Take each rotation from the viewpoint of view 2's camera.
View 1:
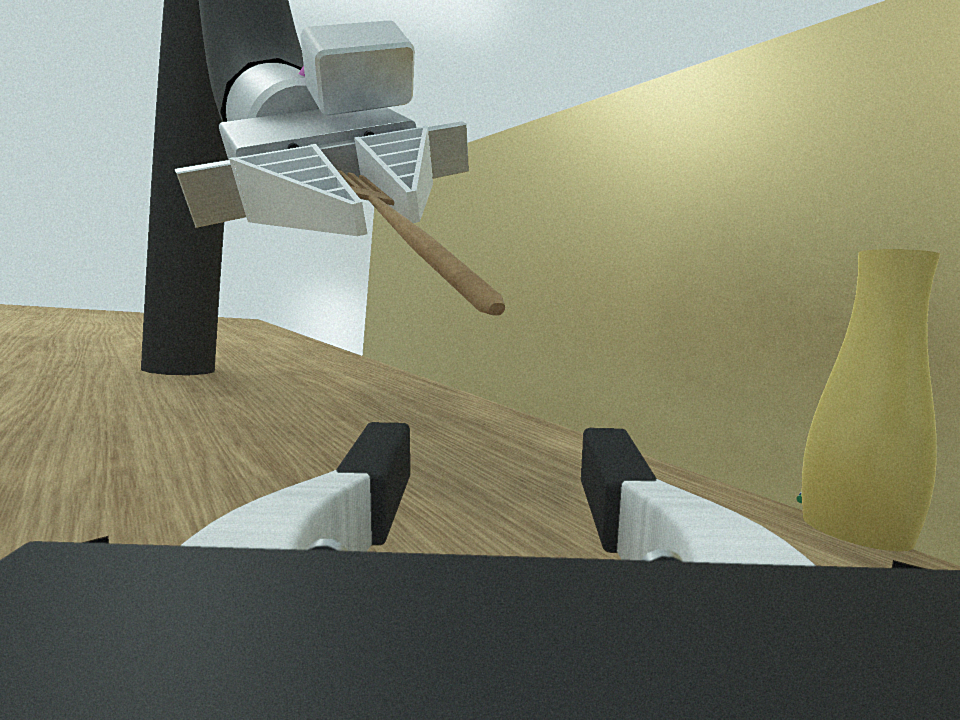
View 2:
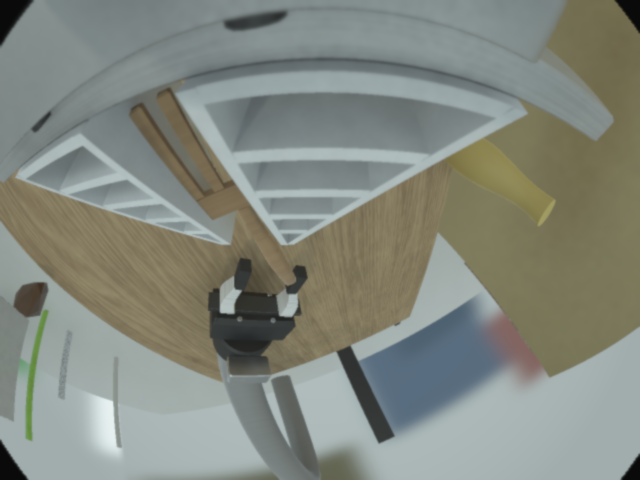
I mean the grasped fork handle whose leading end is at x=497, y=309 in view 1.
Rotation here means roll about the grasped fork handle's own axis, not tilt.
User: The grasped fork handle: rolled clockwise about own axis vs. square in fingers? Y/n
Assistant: No
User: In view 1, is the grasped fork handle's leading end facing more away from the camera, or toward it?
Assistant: Toward
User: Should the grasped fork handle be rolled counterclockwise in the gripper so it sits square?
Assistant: No
